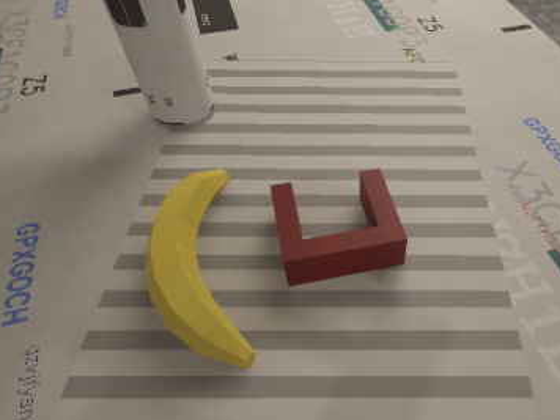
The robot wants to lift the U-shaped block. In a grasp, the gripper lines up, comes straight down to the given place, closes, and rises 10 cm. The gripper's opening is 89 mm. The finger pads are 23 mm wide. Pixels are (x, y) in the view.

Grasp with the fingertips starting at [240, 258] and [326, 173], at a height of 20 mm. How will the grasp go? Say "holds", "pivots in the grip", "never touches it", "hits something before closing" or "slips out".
holds
